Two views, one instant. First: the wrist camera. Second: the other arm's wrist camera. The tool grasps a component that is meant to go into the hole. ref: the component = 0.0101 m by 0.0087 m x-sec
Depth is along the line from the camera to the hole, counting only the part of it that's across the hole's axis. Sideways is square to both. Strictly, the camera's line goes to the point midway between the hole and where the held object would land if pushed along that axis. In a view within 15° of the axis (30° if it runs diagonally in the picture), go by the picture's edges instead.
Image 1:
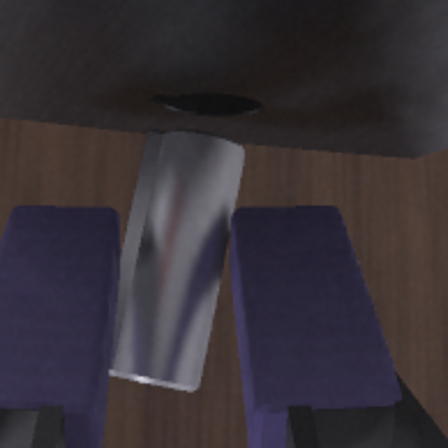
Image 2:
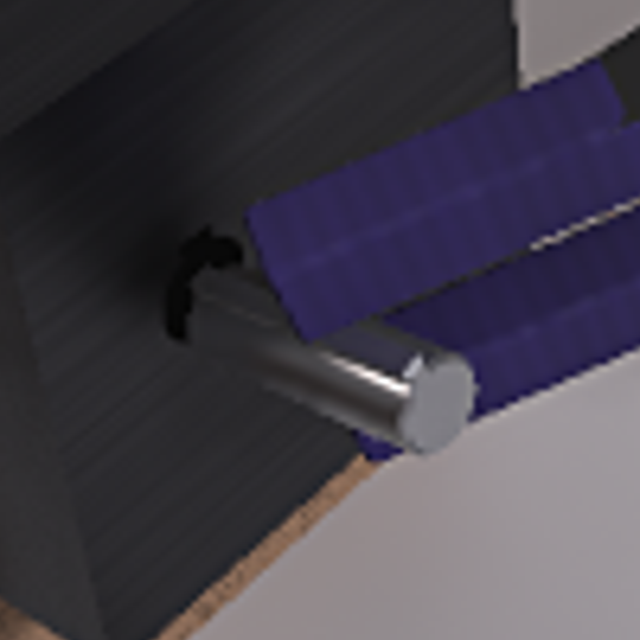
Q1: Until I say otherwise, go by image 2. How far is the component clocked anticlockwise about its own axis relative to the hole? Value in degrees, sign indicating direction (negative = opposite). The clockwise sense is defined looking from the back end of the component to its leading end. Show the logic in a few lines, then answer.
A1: Across its leading end, its midline runs from (196, 347) to (249, 278)
Matched to the hole, that would run from (191, 338) to (253, 287)
So it's rolled about 17° anticlockwise
Answer: 17
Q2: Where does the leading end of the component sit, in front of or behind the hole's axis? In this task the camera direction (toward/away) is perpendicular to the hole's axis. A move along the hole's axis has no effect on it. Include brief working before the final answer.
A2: Image 2: leading end at (222, 312), hole at (205, 290)
Image 1: leading end at (204, 140), hole at (213, 105)
Let g be the gap along the axis, d the offset away from image 2's camera, and s the offset downward in image 2
s ≈ 0.9 mm
In image 2 it looks 2.2 mm out along the axis: 0.82 g + 0.57 d = 2.2
In image 1 it looks -0.8 mm across the axis (right is positive): 0.97 d + 0.25 s = -0.8
Solving: g = 3.4 mm, d = -1.1 mm
Answer: in front
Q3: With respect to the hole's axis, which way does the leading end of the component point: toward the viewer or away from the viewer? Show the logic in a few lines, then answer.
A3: Leading end at (222, 312)
20 mm back along its center line: (394, 385)
If it were straight, that would be at (399, 414)
The difference has a component of 16.6 px toward the viewer
At about 6.16 px/mm, that's 16.6 / 6.16 = 2.7 mm
Its back end leans asin(2.7 / 20) = 8° that way, so its leading end points away from the viewer
Answer: away
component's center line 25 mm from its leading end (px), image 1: (154, 380)
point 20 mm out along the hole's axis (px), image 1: (205, 301)
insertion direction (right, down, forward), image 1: [0.05, -0.94, 0.34]
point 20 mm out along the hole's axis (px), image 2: (379, 389)
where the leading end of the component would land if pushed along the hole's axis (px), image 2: (194, 296)
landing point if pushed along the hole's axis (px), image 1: (205, 107)
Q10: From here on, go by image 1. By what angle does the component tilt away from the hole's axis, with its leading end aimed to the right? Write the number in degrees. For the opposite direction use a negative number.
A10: 9
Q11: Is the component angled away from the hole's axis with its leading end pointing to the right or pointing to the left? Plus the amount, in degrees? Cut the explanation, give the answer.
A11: right, 9 degrees
